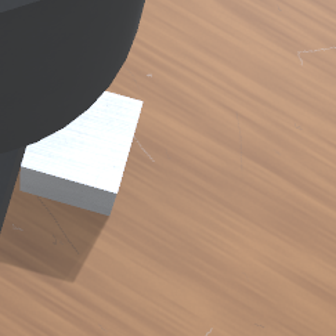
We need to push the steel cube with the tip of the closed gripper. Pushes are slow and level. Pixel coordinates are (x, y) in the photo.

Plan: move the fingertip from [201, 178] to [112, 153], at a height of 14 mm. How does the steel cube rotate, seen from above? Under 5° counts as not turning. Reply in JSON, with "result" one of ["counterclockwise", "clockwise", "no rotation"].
{"result": "no rotation"}
